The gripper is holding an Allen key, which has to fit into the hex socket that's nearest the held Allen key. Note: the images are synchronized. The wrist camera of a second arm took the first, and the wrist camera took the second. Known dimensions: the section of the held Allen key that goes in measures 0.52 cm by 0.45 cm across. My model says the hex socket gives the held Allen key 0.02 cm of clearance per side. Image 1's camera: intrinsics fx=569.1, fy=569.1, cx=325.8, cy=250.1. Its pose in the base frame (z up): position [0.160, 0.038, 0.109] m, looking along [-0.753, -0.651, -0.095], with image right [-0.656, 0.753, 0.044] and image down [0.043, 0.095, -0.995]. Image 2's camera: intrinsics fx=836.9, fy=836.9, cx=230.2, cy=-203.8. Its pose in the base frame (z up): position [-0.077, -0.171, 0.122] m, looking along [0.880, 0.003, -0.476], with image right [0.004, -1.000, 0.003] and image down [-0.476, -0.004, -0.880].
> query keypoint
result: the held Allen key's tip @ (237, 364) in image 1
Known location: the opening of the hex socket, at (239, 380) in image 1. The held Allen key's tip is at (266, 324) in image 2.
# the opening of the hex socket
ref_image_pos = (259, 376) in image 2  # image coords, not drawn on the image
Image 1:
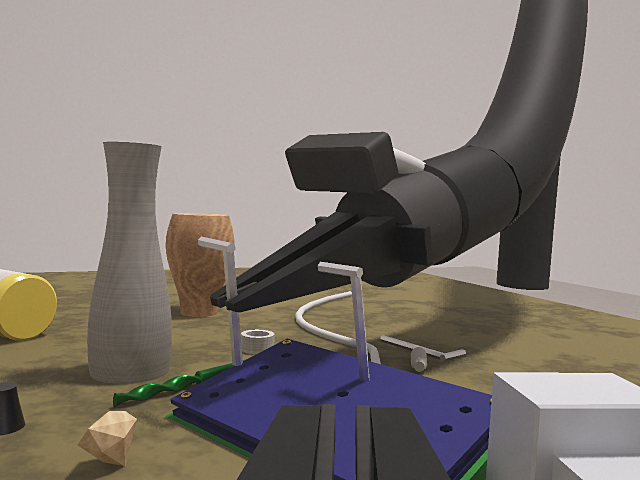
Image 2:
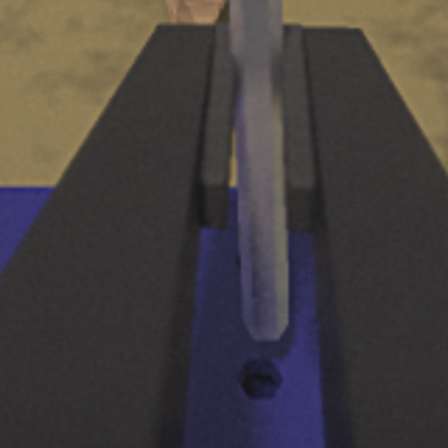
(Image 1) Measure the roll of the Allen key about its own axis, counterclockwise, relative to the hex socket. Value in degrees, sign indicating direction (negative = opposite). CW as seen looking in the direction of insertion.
-2

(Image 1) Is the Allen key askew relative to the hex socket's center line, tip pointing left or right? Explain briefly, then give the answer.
Tip at (237, 364)
50 mm back along its center line: (229, 268)
If it were straight, that would be at (223, 268)
The difference has a component of 6.2 px right
At about 2.13 px/mm, that's 6.2 / 2.13 = 2.9 mm
Its back end leans asin(2.9 / 50) = 3° that way, so its tip points left
=> Left
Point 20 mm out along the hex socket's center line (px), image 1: (234, 343)
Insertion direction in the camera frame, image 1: [0.10, 0.96, 0.25]
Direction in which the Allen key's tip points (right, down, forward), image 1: [0.04, 0.97, 0.25]
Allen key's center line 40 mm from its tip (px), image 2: (256, 19)
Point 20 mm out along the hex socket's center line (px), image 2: (262, 237)
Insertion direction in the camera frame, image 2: [0.00, 0.96, 0.28]
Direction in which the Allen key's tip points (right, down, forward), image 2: [0.04, 0.95, 0.32]
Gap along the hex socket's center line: 8.5 mm
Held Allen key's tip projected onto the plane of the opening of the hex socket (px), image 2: (264, 381)
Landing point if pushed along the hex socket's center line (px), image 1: (240, 379)

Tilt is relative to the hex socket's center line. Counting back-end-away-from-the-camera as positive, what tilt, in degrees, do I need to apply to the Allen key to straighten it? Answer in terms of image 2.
3 degrees
